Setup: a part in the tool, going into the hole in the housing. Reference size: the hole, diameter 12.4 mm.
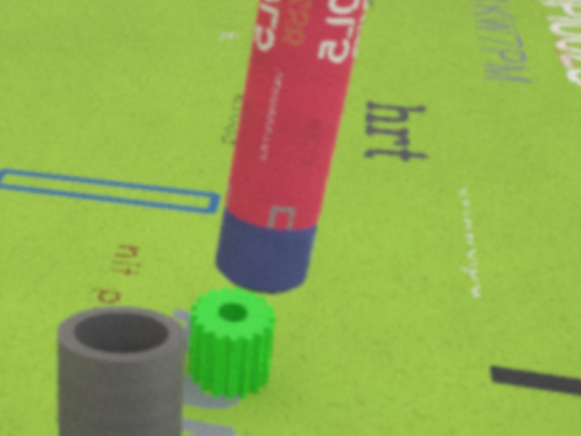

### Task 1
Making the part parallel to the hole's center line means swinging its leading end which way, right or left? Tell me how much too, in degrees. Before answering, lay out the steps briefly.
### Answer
Leading end at [258, 275]
20 mm back along its center line: [289, 115]
If it were straight, that would be at [269, 109]
The difference has a component of 19.2 px right
At about 9.18 px/mm, that's 19.2 / 9.18 = 2.1 mm
Its tail end leans asin(2.1 / 20) = 6° that way, so its leading end points left
So: right, 6°

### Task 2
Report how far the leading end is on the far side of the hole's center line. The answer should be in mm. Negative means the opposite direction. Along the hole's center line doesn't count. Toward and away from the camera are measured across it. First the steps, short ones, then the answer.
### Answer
Leading end at [258, 275], hole at [121, 331]
Gap along the axis ≈ 10.3 mm
Pushed straight in, it lands at [253, 354]
Its miss has a component of 14.8 px toward the camera
Scale that way ≈ 3.49 px/mm
Offset = 14.8 / 3.49 = 4.2 mm
So: -4.2

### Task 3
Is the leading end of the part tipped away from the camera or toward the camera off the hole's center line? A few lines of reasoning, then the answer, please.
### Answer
If it were straight, the part would be seen about 69° from end-on
It's seen about 63° from end-on
Its tail end leans 69 - 63 = 6° toward the camera, so its leading end points away from the camera
So: away
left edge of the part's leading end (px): [221, 270]
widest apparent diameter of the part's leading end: 75 px
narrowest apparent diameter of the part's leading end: 33 px
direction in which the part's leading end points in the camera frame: [-0.09, 0.91, 0.42]
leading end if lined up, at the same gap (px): [122, 257]
